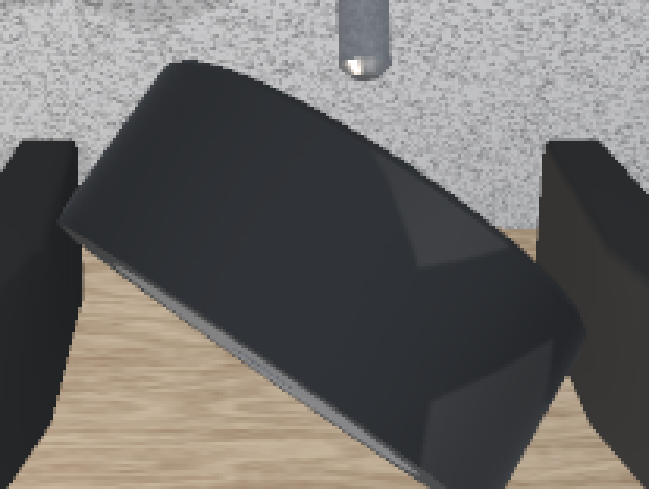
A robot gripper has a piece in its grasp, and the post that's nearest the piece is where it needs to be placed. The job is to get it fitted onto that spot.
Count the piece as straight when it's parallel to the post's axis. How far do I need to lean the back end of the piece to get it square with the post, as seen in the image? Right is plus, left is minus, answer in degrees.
33°
